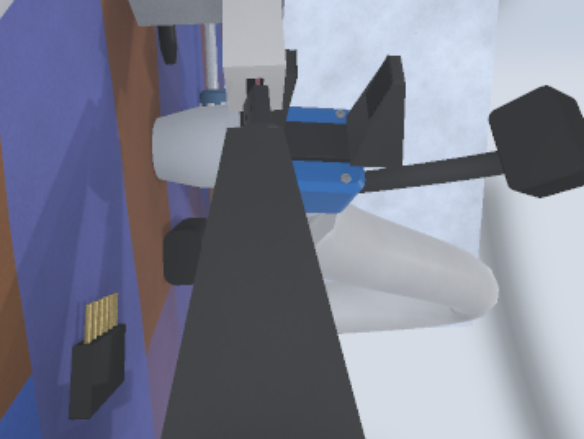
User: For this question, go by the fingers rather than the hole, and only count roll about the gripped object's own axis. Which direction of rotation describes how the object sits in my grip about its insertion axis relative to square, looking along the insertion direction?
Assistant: Clockwise
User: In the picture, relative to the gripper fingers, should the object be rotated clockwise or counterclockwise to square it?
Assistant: It should be rotated counterclockwise.
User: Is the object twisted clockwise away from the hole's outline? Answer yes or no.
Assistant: Yes
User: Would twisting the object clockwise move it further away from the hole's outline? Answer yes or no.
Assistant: Yes
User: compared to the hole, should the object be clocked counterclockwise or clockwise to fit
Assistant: counterclockwise
